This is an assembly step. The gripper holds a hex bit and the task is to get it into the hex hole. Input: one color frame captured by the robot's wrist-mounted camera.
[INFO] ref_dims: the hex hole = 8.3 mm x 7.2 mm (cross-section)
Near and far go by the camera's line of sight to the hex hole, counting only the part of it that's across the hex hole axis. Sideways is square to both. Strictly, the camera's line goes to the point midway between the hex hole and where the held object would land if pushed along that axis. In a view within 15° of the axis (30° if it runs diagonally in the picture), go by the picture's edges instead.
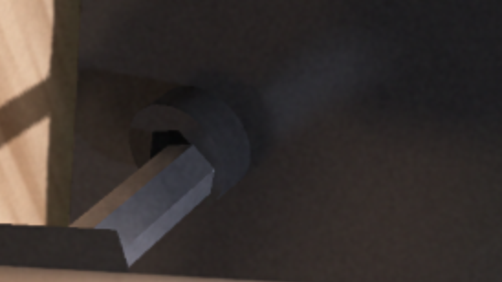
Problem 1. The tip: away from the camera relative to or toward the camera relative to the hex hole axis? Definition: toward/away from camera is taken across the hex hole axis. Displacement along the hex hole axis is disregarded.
toward
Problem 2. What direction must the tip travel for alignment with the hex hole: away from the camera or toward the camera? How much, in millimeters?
away, 1 mm
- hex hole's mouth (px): (174, 157)
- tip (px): (191, 167)
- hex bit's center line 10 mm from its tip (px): (143, 208)
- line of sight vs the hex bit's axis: 46 degrees
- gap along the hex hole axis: 0 mm
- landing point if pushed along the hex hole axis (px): (192, 166)
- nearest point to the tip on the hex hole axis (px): (173, 158)
